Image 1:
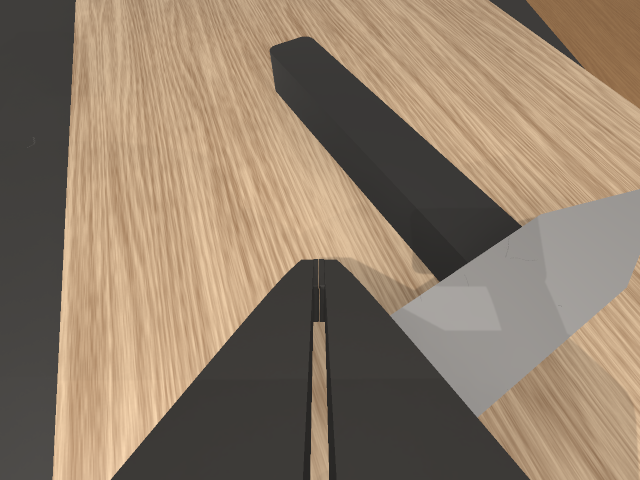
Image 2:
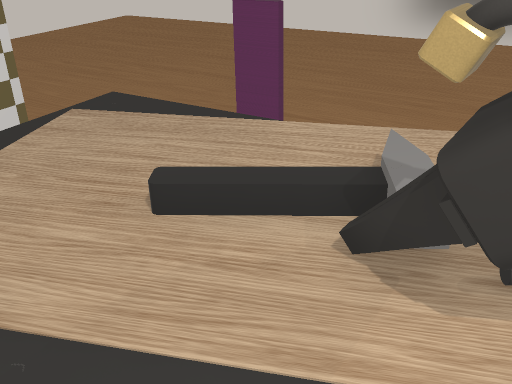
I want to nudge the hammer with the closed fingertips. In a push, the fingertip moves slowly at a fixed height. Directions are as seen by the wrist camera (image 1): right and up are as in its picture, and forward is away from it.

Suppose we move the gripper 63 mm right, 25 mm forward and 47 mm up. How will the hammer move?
It slides, and turns clockwise by about 30° (seen from above).

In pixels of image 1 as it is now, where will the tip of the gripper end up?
(449, 171)

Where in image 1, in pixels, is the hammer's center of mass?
(495, 276)

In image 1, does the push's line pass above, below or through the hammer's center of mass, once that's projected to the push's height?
Above it
